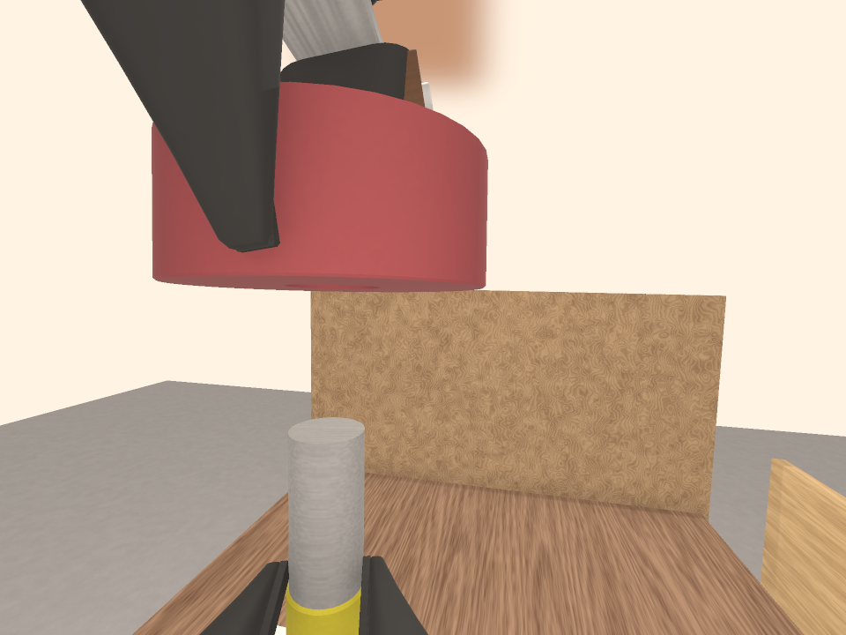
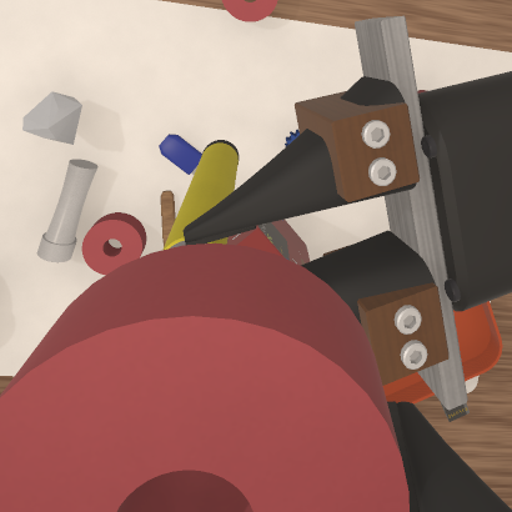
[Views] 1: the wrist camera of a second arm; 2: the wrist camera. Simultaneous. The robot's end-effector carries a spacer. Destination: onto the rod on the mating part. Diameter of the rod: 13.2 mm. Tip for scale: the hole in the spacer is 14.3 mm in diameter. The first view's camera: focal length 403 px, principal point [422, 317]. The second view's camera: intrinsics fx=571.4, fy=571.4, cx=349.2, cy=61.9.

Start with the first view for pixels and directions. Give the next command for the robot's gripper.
Swing the spacer's tail end 3 deg nearer to the camera, pivoting on its leading end. Move the spacer 1.0 mm to the left and 8.9 mm further from the camera. Then guide it straight on.

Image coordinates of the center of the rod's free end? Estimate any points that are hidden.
[327, 429]

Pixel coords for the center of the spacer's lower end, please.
[333, 286]

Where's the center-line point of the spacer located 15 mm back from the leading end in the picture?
[334, 186]

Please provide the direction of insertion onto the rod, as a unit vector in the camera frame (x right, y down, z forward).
[-0.02, 1.00, 0.08]

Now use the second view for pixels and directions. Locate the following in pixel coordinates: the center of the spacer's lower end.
[208, 412]

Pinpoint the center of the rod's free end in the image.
[171, 339]

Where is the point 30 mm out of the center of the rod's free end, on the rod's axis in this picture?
[134, 476]

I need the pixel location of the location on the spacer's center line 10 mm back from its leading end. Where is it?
[196, 473]

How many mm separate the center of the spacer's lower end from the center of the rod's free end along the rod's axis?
25.2 mm

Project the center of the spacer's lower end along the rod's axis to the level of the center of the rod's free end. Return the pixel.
[220, 314]

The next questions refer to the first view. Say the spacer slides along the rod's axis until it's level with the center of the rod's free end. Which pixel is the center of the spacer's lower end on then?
[333, 449]
